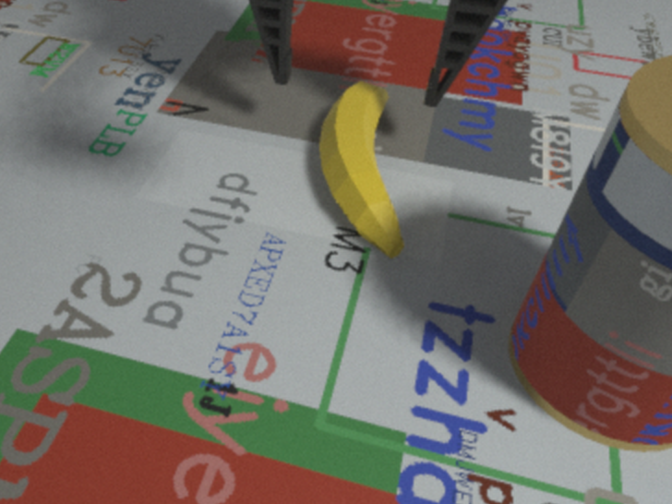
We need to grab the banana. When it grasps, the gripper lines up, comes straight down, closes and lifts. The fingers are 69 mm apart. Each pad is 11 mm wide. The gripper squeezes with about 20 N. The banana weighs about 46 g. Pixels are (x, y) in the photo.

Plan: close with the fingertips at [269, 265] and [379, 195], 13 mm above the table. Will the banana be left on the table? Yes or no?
Yes
